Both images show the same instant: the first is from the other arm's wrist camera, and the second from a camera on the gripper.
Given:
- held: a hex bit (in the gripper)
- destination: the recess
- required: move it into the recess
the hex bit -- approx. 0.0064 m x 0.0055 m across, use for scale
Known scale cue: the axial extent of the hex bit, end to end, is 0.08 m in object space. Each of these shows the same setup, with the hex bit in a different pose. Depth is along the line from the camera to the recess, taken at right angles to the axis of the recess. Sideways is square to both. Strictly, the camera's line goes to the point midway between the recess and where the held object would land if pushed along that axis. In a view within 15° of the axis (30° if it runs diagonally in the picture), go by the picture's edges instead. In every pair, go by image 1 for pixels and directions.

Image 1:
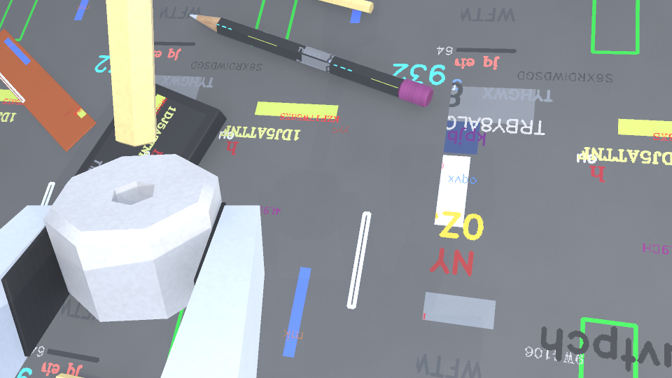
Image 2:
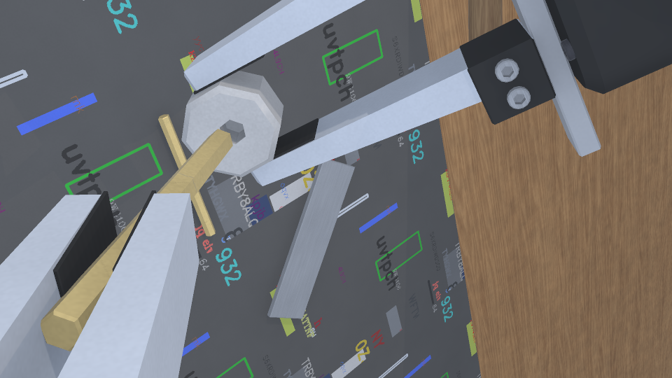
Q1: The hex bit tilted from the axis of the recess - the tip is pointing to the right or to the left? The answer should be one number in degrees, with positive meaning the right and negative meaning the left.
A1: -9

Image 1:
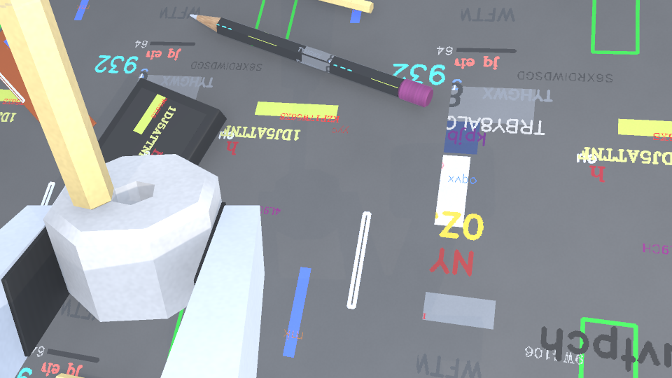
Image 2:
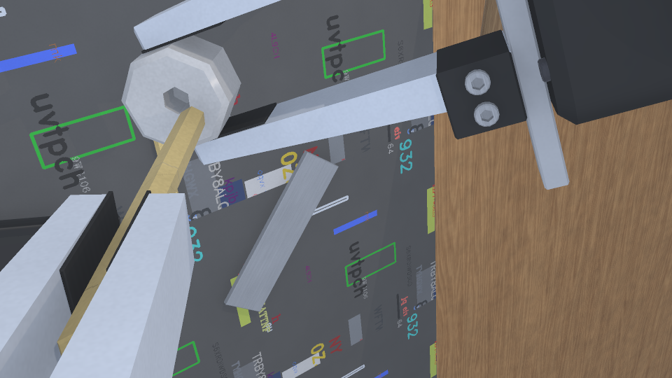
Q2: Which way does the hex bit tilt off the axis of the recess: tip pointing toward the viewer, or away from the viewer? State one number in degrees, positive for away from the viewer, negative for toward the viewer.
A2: 3
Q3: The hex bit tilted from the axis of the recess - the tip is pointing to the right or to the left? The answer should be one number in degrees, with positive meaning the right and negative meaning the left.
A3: 3
